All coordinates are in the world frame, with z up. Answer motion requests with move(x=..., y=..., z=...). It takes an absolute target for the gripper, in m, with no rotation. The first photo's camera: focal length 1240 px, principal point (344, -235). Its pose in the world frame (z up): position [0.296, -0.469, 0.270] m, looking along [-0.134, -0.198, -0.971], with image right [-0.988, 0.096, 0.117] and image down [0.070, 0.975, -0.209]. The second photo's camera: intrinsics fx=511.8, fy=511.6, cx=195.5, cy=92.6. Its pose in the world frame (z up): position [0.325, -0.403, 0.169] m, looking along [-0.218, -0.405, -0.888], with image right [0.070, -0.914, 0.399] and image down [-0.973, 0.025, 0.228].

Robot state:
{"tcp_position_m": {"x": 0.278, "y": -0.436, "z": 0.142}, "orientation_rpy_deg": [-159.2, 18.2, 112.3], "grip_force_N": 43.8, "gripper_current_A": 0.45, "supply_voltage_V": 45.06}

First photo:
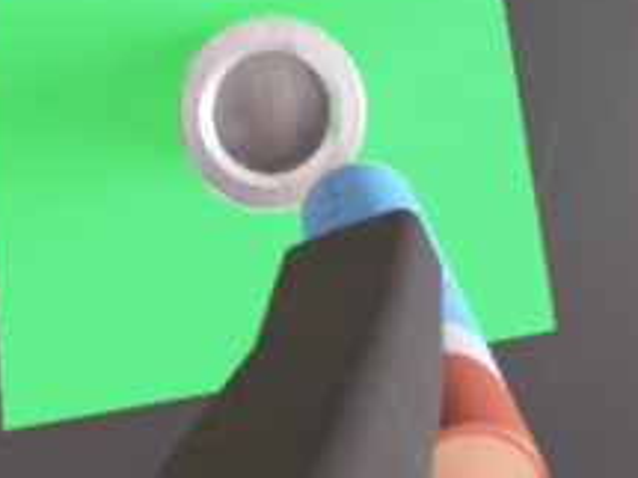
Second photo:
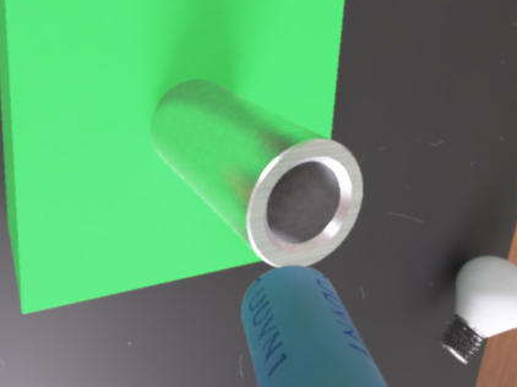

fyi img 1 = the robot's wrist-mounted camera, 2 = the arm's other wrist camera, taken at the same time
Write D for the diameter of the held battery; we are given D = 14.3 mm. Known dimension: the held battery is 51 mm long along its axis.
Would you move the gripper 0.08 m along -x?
move(x=0.198, y=-0.436, z=0.142)
